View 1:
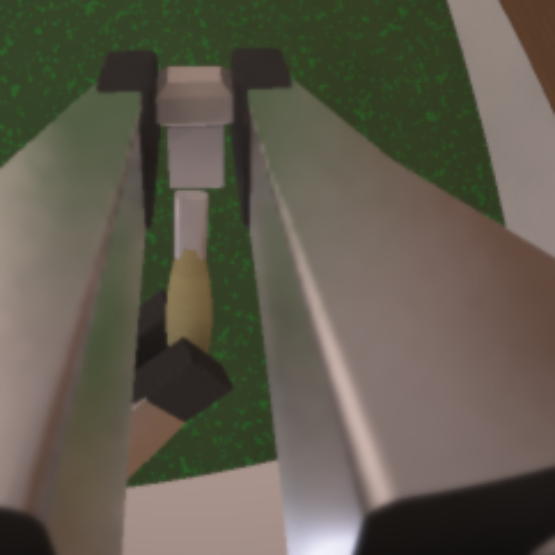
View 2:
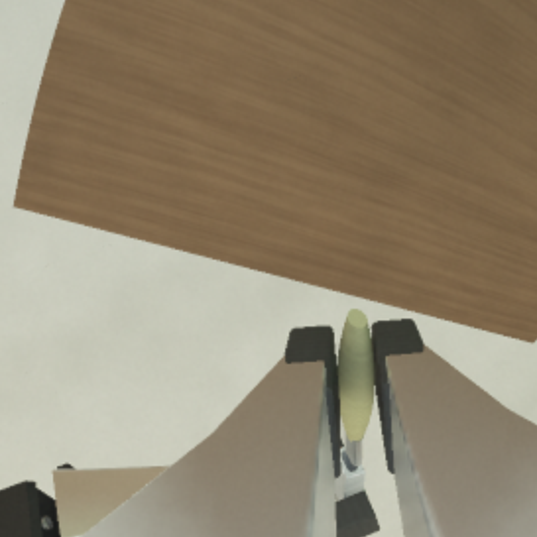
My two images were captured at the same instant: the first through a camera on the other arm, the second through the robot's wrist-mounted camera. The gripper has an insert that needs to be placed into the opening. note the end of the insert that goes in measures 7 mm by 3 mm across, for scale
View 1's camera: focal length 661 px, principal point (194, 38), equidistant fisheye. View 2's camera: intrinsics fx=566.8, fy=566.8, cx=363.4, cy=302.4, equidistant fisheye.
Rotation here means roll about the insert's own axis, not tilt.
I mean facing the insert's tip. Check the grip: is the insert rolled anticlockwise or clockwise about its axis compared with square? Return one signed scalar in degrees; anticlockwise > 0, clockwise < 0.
-23
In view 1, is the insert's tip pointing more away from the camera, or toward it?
Toward
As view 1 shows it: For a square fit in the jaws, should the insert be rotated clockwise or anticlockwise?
Anticlockwise
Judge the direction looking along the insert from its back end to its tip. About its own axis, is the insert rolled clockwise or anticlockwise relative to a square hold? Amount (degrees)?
23 degrees anticlockwise
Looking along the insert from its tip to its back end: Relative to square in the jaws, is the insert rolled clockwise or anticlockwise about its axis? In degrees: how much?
23 degrees clockwise
